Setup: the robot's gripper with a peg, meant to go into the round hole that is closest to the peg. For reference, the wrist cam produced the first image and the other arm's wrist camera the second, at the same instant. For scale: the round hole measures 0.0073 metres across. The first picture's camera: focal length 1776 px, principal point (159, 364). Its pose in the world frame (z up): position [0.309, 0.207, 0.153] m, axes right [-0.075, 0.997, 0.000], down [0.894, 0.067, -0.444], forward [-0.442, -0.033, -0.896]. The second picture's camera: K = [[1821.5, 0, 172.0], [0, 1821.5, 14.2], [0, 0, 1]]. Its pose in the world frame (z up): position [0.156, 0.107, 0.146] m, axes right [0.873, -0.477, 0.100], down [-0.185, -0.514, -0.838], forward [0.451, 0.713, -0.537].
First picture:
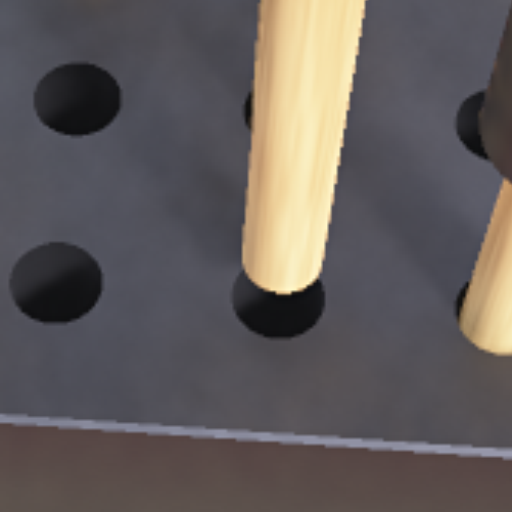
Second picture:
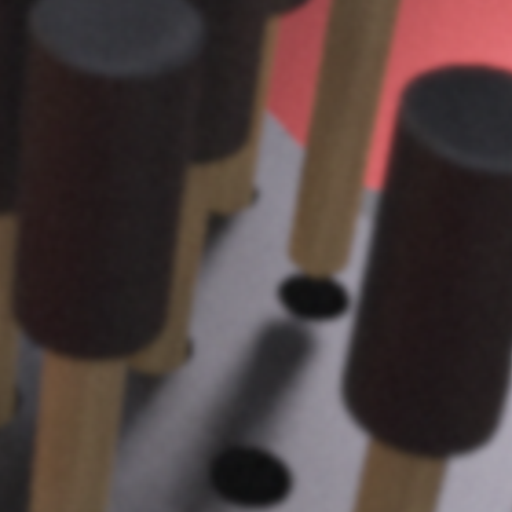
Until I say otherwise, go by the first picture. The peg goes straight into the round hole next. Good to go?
Yes. It's lined up and straight, so guide it straight in.

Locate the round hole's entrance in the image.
(278, 297)

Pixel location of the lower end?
(282, 257)

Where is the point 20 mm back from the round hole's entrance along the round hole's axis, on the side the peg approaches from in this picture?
(296, 156)

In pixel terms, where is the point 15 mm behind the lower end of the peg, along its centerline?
(295, 147)

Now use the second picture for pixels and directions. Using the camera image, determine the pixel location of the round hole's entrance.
(314, 296)

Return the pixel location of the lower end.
(318, 255)

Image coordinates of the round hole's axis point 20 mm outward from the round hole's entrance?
(345, 128)

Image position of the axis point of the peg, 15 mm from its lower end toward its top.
(342, 126)

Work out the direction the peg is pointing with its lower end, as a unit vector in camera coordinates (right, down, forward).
[-0.10, 0.84, 0.54]

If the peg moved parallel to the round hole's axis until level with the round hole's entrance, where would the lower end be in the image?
(310, 298)

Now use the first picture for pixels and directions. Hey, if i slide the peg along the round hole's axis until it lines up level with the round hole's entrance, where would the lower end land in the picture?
(277, 291)
